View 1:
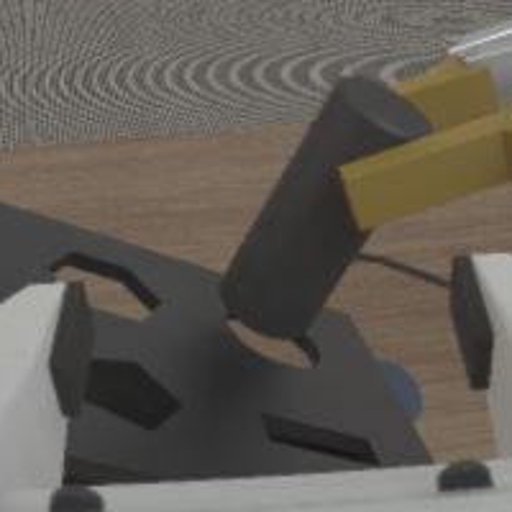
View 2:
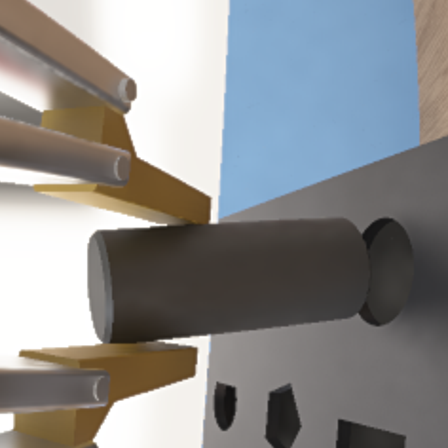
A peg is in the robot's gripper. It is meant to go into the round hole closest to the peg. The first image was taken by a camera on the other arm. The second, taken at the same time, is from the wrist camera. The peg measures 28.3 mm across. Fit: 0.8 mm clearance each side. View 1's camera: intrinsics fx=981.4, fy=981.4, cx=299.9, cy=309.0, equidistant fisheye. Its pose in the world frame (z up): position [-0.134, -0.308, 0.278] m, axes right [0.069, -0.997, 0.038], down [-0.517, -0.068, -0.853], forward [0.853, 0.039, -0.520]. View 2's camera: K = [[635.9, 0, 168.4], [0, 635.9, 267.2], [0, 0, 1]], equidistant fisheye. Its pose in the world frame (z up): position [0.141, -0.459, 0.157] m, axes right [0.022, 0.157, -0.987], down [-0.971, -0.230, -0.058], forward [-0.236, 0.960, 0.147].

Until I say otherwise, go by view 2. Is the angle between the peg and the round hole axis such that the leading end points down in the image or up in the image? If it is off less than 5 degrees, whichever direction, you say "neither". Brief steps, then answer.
Leading end at (345,267)
50 mm back along its center line: (173,282)
If it were straight, that would be at (174,248)
The difference has a component of 33.5 px down in the image
At about 4.02 px/mm, that's 33.5 / 4.02 = 8.3 mm
Its tail end leans asin(8.3 / 50) = 10° that way, so its leading end points up in the image
Answer: up
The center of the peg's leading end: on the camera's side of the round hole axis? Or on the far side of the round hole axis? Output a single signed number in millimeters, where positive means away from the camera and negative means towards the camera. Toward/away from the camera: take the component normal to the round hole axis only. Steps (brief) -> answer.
View 2: leading end at (345,267), round hole at (379,271)
View 1: leading end at (262,307), round hole at (274,336)
Let g be the gap along the axis, d the offset away from view 2's camera, and s the offset downward in view 2
s ≈ 0.0 mm
In view 2 it looks 9.9 mm out along the axis: 0.81 g + 0.59 d = 9.9
In view 1 it looks -6.8 mm across the axis (right is positive): -0.94 d + 0.35 s = -6.8
Solving: g = 7.0 mm, d = 7.2 mm
Answer: 7.2
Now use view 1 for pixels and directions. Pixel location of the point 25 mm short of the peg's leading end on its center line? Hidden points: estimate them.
(303,240)
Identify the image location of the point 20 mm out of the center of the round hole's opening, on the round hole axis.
(305,278)
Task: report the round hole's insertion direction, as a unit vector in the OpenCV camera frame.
[-0.45, 0.82, 0.37]
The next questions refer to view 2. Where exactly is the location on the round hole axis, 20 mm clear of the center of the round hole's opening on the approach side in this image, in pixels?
(318,264)
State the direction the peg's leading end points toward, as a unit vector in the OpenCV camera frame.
[0.96, -0.07, 0.28]
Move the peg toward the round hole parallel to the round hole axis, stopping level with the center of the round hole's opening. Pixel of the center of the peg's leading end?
(365,269)
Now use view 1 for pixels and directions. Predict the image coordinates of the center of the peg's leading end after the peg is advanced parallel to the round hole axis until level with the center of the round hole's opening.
(251,327)
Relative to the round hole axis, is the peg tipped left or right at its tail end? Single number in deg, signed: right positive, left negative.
3
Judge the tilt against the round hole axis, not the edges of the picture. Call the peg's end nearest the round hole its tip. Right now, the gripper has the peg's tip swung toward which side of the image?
Left
